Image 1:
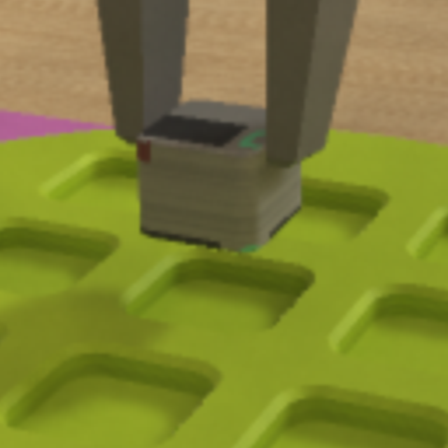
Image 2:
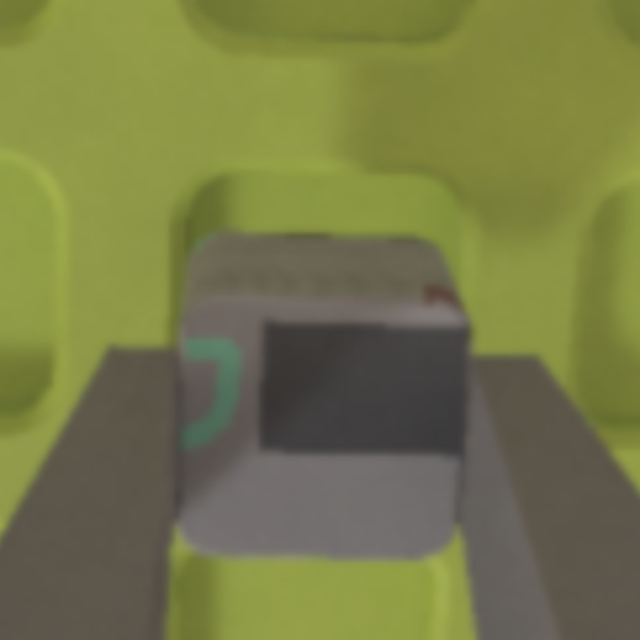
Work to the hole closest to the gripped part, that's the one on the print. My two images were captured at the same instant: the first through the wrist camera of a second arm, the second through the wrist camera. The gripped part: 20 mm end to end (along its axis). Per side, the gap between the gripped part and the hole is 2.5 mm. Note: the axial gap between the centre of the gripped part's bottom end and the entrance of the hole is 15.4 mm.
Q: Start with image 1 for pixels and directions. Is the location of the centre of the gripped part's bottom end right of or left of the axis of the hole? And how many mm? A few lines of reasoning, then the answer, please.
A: Leading end at [221, 221], hole at [218, 289]
Gap along the axis ≈ 15.4 mm
Pushed straight in, it lands at [223, 291]
Its miss has a component of 5.2 px right
Scale that way ≈ 4.96 px/mm
Offset = 5.2 / 4.96 = 1.0 mm
=> 1.0 mm right
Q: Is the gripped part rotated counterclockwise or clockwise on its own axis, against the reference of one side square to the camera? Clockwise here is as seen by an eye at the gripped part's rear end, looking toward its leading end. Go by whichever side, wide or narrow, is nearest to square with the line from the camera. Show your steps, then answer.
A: Across its leading end, its midline runs from [166, 212] to [278, 231]
Square to the camera, that would run from [159, 223] to [283, 219]
So it's rolled about 26° clockwise
=> Clockwise
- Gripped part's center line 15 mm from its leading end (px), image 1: [219, 151]
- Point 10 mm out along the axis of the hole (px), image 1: [216, 244]
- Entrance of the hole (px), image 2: [322, 310]
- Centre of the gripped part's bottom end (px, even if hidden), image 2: [314, 353]
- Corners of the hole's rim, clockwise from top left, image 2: [186, 171], [469, 179], [450, 438], [180, 432]
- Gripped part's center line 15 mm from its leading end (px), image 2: [320, 411]
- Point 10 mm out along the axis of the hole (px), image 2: [326, 341]
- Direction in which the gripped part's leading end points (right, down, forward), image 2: [0.01, -0.12, 0.99]
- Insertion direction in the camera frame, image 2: [0.01, -0.12, 0.99]
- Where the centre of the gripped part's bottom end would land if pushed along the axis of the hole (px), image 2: [309, 304]
